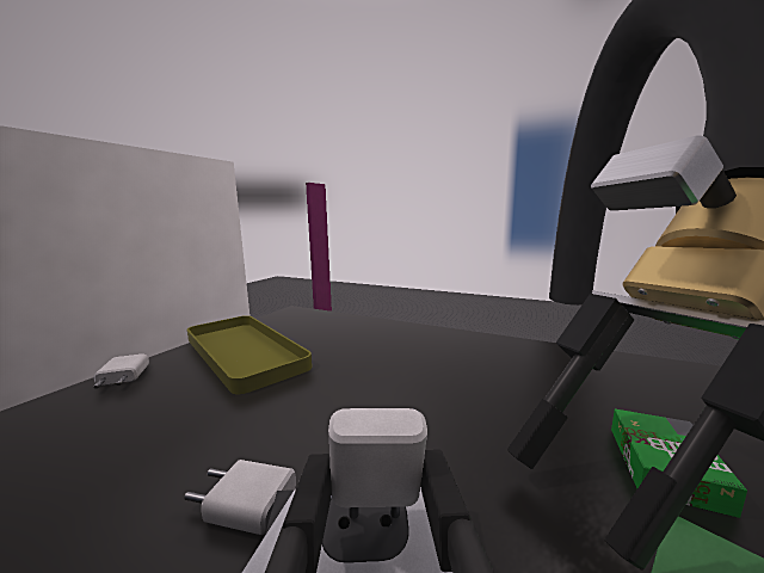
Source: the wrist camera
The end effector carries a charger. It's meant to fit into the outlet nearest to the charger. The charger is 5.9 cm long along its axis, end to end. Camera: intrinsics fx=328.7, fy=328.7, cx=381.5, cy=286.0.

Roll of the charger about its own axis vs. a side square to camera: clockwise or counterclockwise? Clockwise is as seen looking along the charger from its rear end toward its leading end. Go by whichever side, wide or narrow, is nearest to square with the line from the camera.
Counterclockwise
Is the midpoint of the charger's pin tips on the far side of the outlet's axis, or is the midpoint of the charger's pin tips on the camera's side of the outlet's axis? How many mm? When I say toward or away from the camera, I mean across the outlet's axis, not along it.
2.5 mm to the far side
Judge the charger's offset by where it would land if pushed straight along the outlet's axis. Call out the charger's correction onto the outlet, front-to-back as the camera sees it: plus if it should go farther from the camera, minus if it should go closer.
-2.5 mm
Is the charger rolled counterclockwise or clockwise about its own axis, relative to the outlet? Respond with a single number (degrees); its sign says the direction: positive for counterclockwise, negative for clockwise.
0
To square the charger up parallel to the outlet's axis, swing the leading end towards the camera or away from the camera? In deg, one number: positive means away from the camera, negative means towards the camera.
-2
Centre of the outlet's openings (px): (365, 521)
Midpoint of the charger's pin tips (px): (374, 514)
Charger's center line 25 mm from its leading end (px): (375, 478)
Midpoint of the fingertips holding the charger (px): (376, 472)
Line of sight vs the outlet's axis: 31°
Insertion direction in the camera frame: [0.01, 0.92, 0.40]
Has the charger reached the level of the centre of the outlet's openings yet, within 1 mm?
Yes
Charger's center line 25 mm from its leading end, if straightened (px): (373, 477)
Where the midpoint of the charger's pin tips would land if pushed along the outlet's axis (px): (374, 515)
